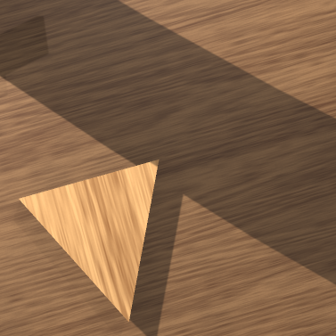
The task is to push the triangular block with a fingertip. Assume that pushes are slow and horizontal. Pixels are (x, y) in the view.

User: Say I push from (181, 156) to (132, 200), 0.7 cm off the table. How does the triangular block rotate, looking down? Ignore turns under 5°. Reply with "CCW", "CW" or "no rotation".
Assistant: CCW
